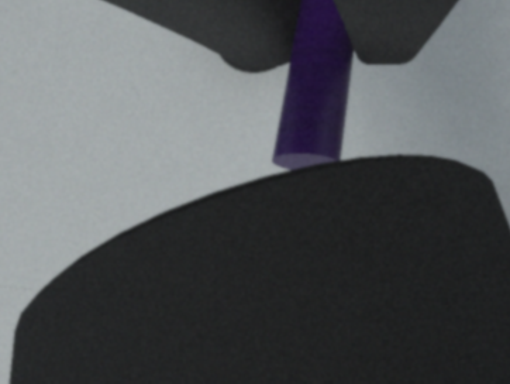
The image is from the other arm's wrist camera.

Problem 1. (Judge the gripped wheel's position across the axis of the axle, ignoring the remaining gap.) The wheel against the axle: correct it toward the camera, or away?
away
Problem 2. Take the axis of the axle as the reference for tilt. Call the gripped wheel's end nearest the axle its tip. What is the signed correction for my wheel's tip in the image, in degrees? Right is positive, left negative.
18°
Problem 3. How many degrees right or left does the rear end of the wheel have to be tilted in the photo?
18° left.
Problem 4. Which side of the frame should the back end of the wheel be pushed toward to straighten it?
Left
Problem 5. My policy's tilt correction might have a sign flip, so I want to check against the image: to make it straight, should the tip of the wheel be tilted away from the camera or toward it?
The tip should be tilted toward the camera.
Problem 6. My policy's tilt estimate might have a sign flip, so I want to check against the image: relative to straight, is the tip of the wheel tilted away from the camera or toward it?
The tip is tilted away from the camera.
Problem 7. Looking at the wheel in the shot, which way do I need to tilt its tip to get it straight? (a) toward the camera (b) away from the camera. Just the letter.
a
